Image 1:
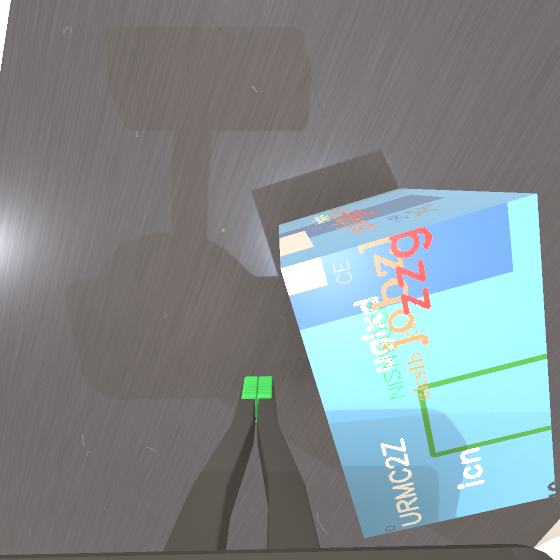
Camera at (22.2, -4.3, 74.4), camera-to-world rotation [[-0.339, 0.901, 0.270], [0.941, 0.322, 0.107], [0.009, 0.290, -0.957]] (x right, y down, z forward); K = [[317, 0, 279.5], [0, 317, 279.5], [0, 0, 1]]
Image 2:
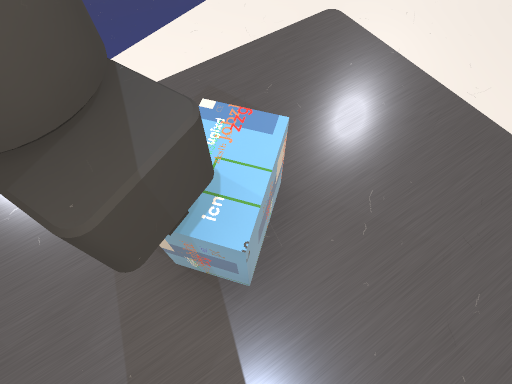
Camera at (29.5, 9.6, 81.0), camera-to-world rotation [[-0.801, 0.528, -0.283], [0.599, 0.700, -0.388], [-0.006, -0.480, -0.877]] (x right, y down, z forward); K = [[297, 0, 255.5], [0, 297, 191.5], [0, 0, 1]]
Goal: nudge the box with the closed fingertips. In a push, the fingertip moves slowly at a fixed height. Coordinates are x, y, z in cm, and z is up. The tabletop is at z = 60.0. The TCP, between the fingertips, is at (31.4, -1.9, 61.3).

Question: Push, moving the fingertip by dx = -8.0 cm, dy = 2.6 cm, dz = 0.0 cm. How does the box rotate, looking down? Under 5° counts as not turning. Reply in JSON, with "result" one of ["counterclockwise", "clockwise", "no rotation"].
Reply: {"result": "clockwise"}
